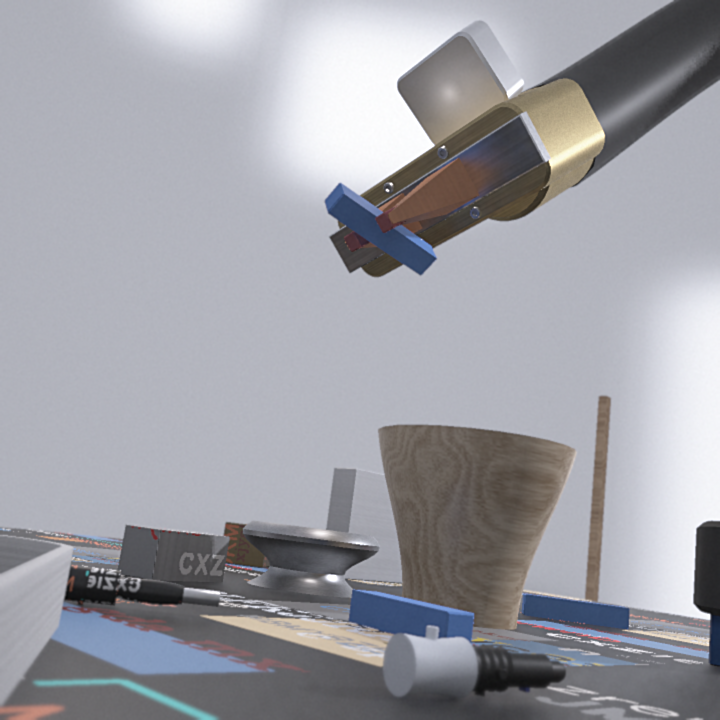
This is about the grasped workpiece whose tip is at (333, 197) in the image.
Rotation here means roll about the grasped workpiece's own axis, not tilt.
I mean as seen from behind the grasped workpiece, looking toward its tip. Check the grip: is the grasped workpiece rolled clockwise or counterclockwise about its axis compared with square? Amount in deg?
Clockwise, 28°
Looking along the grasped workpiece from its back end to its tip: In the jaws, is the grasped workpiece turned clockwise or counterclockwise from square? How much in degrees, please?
Clockwise, 28°
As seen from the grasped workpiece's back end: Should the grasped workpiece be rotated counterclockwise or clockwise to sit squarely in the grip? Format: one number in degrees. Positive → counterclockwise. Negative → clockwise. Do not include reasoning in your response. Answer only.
28
